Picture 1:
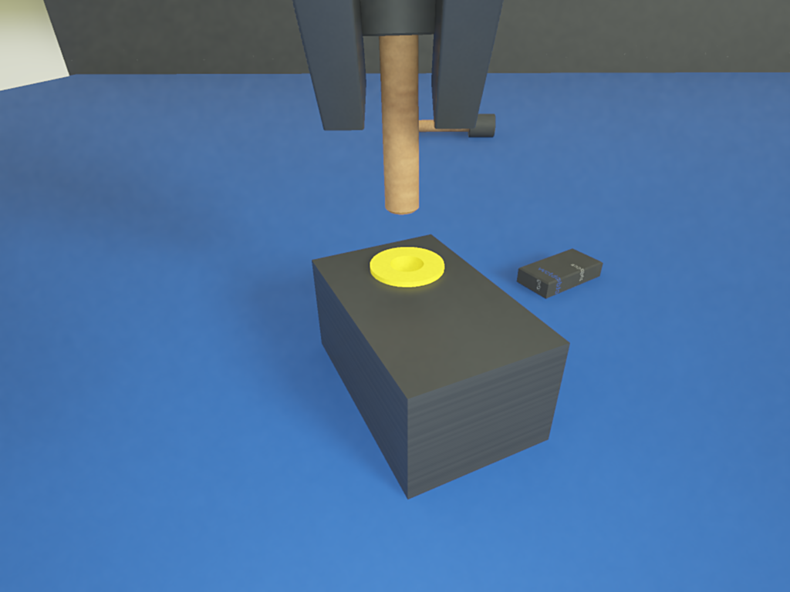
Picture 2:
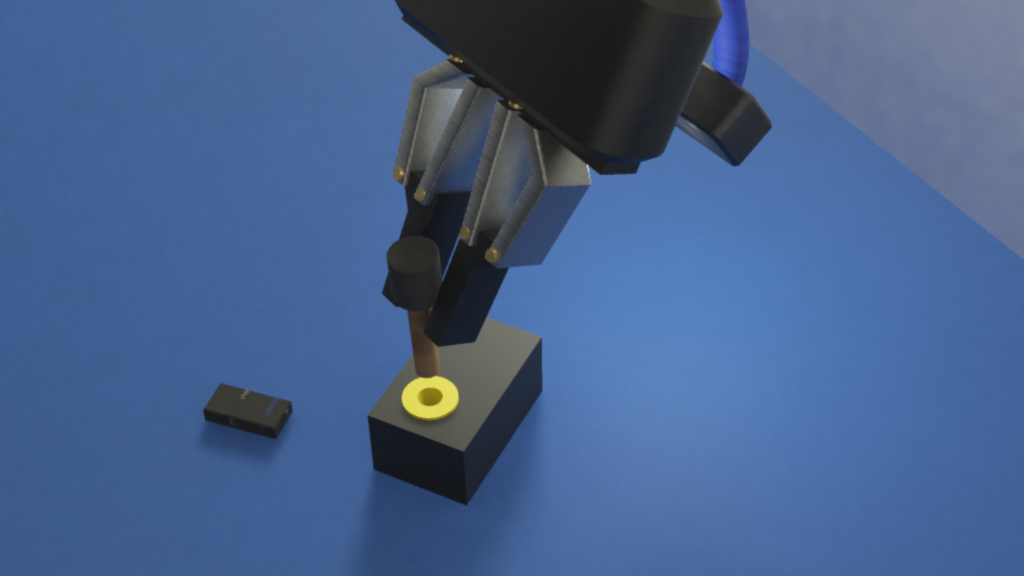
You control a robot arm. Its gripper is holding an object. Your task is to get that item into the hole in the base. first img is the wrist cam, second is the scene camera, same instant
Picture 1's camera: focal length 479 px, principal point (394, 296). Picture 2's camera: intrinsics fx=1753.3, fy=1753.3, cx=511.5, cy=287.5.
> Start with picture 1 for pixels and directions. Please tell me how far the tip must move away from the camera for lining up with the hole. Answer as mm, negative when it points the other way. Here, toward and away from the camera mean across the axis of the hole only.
-1.0
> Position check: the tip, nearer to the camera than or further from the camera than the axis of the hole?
Further
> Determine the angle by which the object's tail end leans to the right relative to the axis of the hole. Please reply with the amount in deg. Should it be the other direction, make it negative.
-1
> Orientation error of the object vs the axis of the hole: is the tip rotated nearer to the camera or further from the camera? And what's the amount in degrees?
Nearer, 3°
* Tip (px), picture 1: (402, 209)
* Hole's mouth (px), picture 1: (406, 263)
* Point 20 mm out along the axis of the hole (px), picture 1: (406, 200)
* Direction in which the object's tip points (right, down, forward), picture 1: [0.03, 0.87, 0.49]
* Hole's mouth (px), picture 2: (430, 396)
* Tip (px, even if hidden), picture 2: (427, 370)
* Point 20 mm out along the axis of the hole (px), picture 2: (427, 361)
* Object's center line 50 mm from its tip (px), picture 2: (416, 281)
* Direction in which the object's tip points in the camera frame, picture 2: [0.05, 0.69, 0.72]
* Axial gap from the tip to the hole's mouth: 16.8 mm
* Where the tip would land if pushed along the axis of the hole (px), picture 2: (430, 399)
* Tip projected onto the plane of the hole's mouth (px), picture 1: (402, 262)
